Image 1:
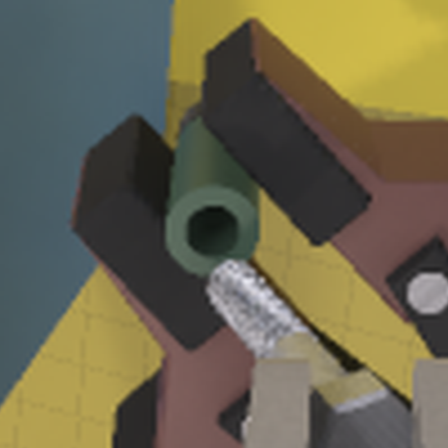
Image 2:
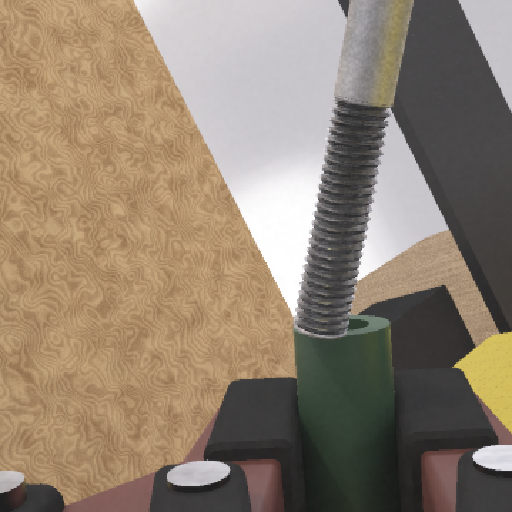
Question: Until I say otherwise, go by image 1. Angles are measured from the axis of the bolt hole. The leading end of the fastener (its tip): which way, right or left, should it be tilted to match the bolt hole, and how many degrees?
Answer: Right, 16°

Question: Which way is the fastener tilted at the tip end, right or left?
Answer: Left

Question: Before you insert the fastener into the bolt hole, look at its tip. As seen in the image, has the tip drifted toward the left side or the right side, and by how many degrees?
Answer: The left side, 16 degrees

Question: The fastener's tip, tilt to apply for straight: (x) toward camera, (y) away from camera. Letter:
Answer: x

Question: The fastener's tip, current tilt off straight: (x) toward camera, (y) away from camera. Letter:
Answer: y

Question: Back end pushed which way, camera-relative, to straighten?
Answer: Away from the camera.

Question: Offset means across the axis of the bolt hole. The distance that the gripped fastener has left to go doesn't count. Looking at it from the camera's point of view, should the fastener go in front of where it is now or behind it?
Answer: front

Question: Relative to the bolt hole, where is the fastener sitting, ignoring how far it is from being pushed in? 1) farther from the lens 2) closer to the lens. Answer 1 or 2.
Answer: 1

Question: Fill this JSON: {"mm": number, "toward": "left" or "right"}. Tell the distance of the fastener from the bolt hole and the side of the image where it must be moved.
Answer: {"mm": 1.9, "toward": "left"}

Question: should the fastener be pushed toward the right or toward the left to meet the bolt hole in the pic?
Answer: toward the left
